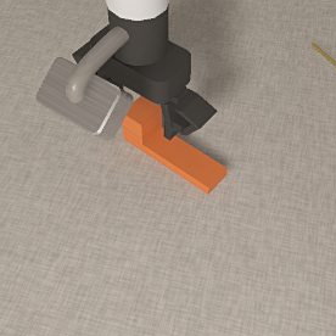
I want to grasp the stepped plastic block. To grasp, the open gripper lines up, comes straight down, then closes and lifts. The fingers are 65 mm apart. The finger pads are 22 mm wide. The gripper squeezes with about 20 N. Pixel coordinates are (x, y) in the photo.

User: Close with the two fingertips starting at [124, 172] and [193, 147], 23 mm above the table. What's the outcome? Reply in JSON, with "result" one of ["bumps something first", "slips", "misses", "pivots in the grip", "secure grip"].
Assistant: {"result": "misses"}
